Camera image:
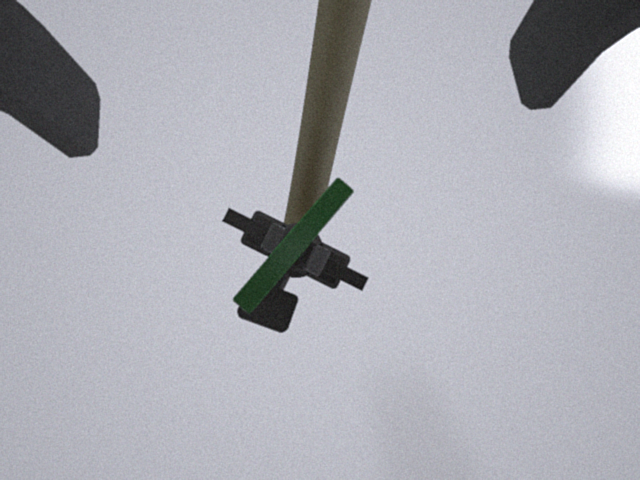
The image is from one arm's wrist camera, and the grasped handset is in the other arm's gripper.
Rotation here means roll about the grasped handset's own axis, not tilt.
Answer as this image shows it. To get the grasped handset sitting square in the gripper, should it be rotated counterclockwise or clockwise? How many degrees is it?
Counterclockwise, 14 degrees
